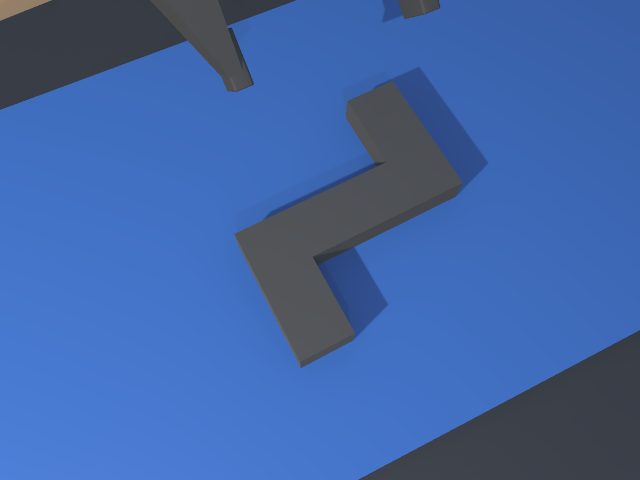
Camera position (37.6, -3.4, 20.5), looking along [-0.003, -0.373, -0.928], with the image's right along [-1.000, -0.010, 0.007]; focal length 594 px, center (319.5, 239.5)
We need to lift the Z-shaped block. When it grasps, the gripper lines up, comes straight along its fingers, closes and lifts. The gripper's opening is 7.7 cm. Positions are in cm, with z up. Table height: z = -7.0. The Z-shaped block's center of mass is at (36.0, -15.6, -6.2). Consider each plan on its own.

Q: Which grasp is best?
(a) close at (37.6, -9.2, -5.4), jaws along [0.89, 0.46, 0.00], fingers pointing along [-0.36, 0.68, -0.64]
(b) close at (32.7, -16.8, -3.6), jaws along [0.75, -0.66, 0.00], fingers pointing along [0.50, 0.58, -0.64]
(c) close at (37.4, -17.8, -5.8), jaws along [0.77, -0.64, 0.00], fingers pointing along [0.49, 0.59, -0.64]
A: (a)

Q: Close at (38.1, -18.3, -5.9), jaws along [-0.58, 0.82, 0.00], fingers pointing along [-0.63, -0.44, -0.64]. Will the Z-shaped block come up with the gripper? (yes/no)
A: no

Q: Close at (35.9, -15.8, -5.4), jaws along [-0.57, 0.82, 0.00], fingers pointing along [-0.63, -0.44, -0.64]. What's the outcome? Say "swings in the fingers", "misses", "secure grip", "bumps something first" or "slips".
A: secure grip

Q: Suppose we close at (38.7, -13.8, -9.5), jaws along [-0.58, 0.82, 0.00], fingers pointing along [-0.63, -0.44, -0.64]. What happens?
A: A finger hits the table on the way in.

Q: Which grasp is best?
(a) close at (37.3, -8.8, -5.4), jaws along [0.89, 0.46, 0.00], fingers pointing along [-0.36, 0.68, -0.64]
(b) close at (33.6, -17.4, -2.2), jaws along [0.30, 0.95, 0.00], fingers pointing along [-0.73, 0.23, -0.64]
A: (a)
